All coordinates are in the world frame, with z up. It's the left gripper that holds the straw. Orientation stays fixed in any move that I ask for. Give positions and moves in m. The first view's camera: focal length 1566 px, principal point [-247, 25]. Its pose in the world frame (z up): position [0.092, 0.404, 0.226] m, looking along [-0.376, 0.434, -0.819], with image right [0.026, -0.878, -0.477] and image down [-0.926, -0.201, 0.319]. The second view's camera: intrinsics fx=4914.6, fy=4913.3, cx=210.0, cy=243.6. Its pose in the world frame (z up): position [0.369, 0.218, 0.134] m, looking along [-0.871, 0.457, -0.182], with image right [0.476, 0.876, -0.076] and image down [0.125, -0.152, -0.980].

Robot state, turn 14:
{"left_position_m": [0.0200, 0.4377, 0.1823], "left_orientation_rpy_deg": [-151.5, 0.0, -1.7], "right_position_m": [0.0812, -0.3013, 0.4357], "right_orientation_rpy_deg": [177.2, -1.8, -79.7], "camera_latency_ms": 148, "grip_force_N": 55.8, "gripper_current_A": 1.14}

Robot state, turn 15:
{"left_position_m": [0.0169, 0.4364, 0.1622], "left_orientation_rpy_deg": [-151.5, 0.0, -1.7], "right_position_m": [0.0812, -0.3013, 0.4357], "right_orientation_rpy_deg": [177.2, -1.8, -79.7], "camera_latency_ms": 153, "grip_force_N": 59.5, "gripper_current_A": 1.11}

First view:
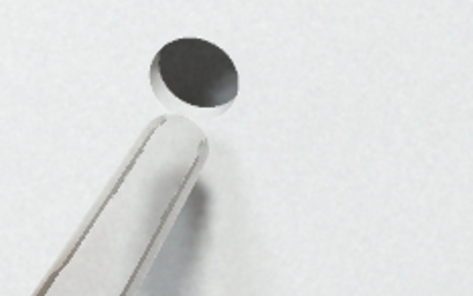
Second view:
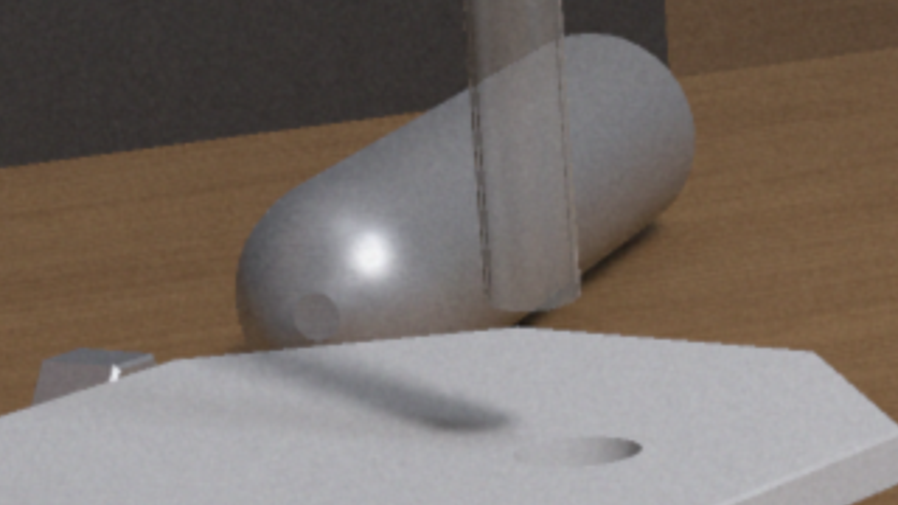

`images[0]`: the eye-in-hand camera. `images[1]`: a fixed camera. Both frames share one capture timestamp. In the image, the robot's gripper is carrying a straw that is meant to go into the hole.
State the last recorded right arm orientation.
[177.2, -1.8, -79.7]
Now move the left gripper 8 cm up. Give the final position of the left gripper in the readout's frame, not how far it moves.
[0.0169, 0.4364, 0.2422]
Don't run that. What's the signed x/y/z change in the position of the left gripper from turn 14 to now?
[-0.0031, -0.0013, -0.0201]
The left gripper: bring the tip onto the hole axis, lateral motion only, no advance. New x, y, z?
[0.0205, 0.4378, 0.1622]
